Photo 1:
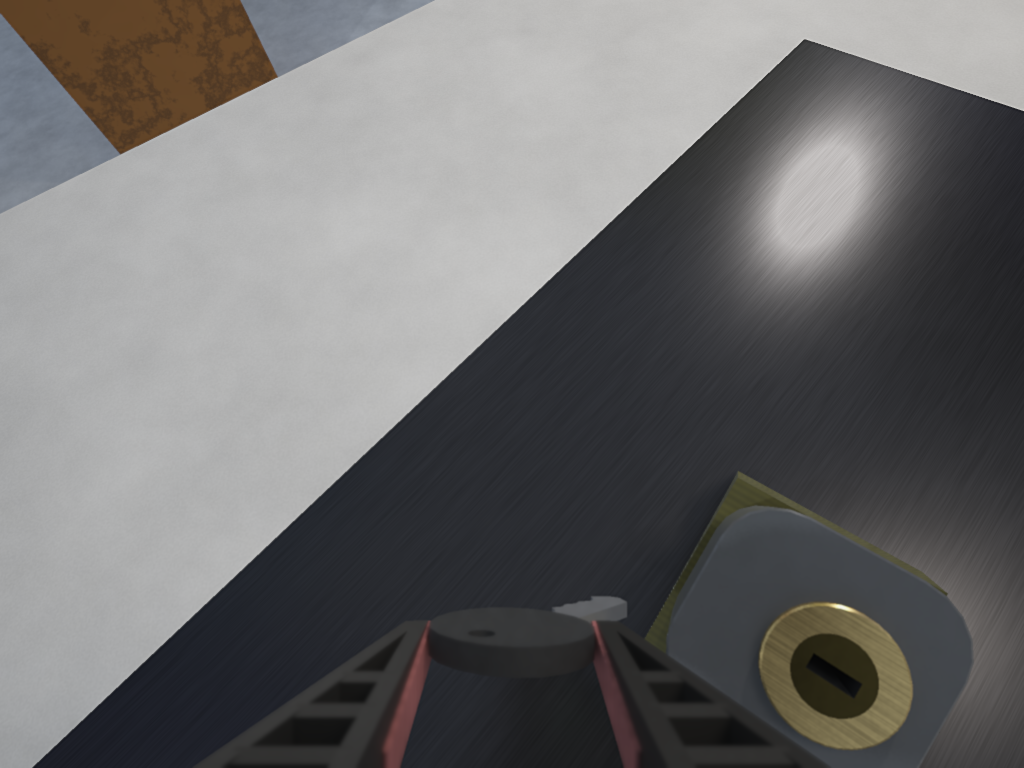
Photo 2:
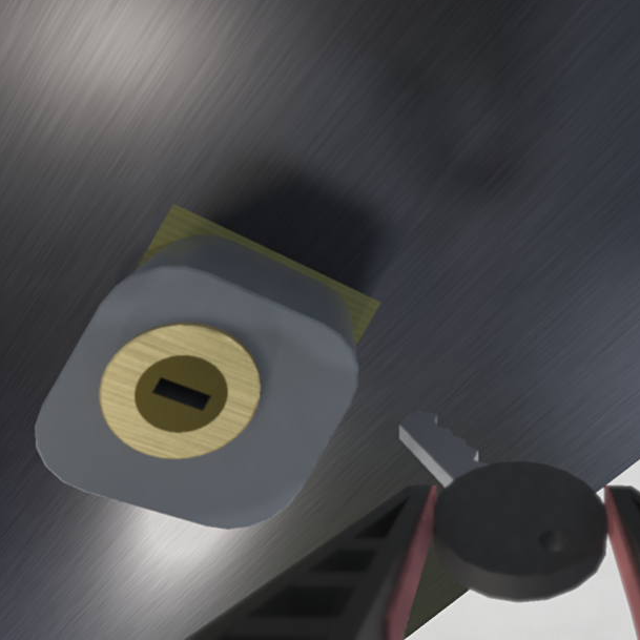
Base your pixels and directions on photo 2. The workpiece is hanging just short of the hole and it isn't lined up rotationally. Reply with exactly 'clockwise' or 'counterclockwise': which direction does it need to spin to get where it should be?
clockwise
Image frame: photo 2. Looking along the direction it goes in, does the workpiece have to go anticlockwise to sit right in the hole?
No
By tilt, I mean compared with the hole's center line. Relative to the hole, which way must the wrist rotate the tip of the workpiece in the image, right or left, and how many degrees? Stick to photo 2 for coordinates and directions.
Right, 17 degrees
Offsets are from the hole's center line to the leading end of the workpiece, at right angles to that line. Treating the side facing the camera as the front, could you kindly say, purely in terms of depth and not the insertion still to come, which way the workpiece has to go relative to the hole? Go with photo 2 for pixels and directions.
Toward the front
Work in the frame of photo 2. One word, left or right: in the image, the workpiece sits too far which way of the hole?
right
